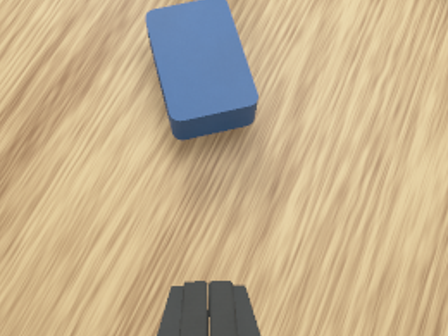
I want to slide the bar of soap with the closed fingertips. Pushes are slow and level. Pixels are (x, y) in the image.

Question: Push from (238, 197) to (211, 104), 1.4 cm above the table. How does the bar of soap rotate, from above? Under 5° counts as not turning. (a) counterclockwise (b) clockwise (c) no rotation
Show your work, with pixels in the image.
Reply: In the image, it goes mostly up.
The center of mass is at (200, 67).
The push's line passes through the center of mass.
Pushing up, through the center of mass, slides it with almost no turn.
Answer: c
